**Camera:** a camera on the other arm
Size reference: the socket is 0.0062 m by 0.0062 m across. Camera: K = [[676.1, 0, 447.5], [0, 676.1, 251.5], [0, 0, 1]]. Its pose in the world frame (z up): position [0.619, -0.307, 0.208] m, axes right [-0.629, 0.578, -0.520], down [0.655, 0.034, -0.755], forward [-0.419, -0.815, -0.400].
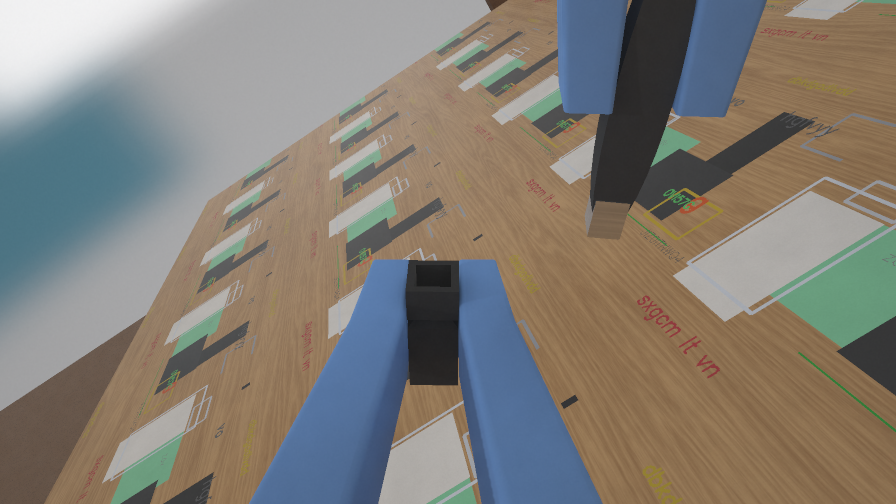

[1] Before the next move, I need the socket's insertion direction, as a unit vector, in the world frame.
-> [0.29, -0.44, -0.85]

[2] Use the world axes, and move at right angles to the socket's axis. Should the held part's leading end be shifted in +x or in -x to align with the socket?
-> +x

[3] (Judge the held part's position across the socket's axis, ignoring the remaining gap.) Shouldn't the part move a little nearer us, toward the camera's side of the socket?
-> Yes

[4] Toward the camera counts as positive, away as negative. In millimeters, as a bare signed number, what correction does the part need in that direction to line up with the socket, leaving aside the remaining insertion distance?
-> 13.1

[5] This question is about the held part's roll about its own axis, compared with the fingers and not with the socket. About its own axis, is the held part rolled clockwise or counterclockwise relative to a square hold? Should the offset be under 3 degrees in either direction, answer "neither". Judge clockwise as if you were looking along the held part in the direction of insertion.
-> neither

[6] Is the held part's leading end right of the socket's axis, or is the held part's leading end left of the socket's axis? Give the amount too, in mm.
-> right, 28.7 mm

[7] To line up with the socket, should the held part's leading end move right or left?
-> left

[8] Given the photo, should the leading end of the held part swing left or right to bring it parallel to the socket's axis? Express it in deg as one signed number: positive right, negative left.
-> 4.2

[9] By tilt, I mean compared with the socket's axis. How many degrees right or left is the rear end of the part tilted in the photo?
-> 4.2° right.

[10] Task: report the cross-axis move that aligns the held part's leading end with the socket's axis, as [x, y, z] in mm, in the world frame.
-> [25.7, -11.0, 14.6]

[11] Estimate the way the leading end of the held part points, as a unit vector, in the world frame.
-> [0.23, -0.56, -0.80]

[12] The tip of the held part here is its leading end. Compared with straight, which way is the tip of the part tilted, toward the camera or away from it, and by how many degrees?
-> Away from the camera, 7.1°

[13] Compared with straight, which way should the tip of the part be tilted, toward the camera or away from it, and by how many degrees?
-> Toward the camera, 7.1°

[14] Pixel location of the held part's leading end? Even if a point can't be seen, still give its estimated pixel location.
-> (601, 228)

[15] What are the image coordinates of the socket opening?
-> (433, 275)

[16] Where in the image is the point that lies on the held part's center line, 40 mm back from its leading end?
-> (661, 11)

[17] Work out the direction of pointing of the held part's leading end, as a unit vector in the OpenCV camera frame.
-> [-0.06, 0.73, 0.68]

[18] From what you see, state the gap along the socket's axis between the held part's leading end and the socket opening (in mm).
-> 3.5 mm

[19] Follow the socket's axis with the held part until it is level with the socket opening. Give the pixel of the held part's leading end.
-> (599, 244)

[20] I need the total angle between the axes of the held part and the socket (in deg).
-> 8.2 degrees
